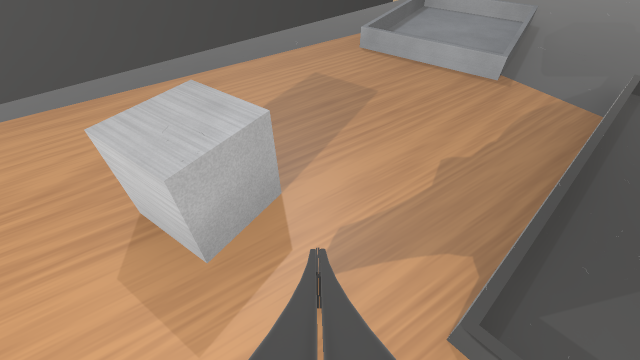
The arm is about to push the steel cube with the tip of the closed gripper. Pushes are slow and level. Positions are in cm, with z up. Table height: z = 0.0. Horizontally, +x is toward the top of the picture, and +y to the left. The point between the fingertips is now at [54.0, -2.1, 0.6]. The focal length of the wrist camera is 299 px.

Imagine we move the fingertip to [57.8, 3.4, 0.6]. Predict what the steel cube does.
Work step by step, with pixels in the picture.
The push goes from [318, 262] to [224, 204].
In the picture, it goes mostly left.
The center of mass is at [198, 166]. Projected to the push's height, it's at [210, 196].
The push's line passes through the center of mass.
Pushing left, through the center of mass, slides it with almost no turn.
Answer: It slides along with almost no turn.

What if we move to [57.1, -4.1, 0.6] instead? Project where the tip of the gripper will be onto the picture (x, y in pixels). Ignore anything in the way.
[352, 213]

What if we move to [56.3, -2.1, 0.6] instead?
[318, 224]

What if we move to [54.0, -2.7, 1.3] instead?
[330, 255]

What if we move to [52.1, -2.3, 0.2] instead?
[321, 303]
